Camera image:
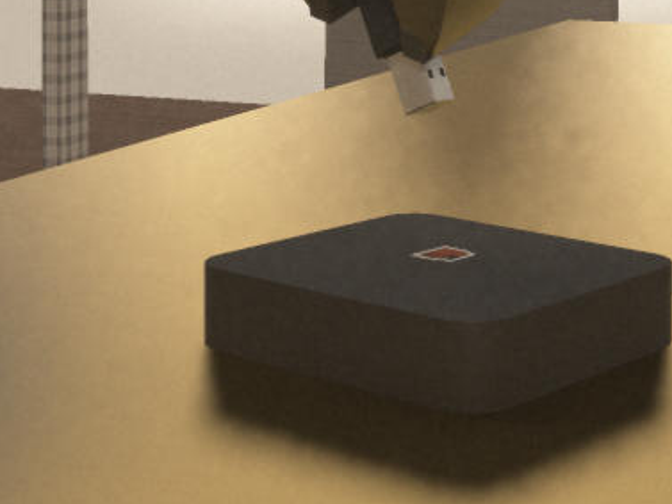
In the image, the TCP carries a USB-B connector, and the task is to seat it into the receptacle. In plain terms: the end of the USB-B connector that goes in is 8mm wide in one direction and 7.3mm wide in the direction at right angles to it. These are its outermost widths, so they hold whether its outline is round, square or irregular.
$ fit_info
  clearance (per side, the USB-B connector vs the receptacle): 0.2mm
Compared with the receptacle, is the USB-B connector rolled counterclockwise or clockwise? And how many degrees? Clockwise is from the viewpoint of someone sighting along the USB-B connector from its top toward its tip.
1 degree counterclockwise

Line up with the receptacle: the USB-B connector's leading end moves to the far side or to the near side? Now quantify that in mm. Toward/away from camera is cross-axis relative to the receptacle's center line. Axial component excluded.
1.5 mm to the far side

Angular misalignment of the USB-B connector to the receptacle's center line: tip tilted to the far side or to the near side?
Near side

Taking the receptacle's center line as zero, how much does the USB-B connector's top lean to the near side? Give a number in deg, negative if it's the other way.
-18

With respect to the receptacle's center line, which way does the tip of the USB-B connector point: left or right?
Right

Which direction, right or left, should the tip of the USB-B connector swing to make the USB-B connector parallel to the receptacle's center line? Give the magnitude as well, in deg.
18 degrees left
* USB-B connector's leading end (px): (432, 107)
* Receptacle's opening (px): (445, 254)
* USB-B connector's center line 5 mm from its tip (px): (424, 83)
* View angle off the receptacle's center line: 77 degrees
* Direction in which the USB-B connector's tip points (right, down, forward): [0.32, 0.92, -0.23]
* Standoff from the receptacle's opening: 28.9 mm
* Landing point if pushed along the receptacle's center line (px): (431, 256)
